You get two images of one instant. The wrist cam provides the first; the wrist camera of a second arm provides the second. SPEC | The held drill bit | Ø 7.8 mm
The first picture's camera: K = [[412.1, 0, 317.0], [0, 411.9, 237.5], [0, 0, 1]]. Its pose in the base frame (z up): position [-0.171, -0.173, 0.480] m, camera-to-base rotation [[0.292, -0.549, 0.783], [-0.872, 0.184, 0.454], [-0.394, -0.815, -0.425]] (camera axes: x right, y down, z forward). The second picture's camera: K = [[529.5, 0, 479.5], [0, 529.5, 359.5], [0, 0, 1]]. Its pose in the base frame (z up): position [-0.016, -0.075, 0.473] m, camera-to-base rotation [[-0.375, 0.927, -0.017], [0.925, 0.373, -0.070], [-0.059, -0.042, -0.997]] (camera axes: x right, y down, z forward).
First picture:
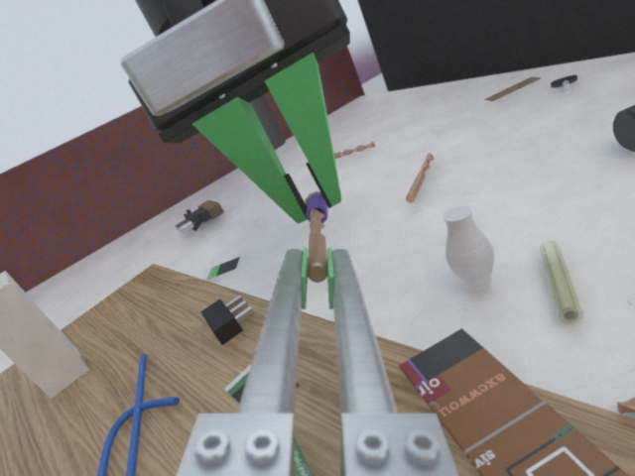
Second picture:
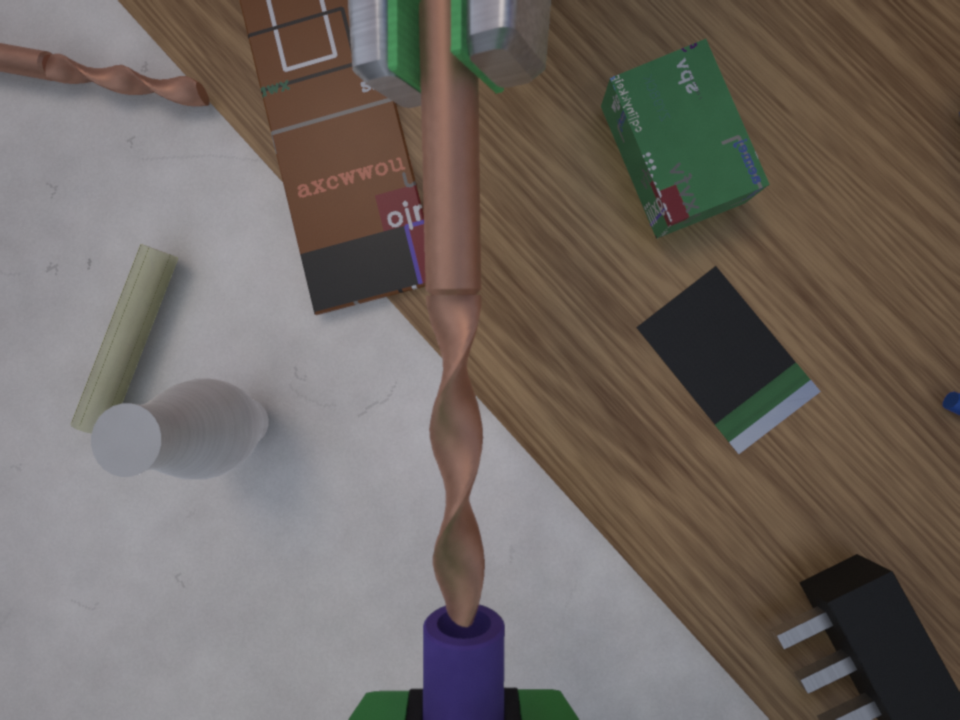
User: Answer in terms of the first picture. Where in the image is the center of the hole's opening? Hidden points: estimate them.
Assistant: [317, 214]
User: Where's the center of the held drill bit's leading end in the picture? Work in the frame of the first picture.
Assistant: [317, 213]
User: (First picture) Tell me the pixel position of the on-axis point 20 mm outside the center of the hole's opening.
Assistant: [317, 226]
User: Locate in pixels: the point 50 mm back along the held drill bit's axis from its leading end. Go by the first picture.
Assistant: [317, 242]
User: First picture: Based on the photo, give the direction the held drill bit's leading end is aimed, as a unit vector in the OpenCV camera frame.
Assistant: [0.00, -0.31, 0.95]
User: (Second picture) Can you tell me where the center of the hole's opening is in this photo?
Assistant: [464, 622]
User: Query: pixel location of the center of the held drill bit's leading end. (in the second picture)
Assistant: [459, 612]
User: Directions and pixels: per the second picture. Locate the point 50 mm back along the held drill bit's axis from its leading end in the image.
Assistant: [453, 275]
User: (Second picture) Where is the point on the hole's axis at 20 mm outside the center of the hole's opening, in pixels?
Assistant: [464, 494]
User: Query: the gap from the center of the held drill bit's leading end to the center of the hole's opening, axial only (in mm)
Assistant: 2 mm
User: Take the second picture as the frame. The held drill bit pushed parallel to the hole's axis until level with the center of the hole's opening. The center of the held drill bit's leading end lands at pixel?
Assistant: [459, 627]
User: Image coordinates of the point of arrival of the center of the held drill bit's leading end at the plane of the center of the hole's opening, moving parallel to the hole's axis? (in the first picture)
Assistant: [317, 212]
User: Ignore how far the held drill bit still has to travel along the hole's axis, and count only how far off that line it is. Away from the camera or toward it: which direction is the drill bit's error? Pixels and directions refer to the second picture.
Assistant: Toward the camera.
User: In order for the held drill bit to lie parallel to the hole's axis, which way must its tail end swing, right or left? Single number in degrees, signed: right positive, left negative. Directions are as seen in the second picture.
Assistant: 1.3
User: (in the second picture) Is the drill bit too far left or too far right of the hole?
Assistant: left
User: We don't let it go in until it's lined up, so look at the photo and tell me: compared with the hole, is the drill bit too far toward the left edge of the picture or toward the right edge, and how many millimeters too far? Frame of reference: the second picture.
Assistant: Toward the left edge, 1 mm
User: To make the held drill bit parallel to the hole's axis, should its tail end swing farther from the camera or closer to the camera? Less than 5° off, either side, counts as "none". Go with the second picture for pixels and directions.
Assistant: none
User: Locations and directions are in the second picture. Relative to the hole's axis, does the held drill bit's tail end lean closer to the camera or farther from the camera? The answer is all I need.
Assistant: closer
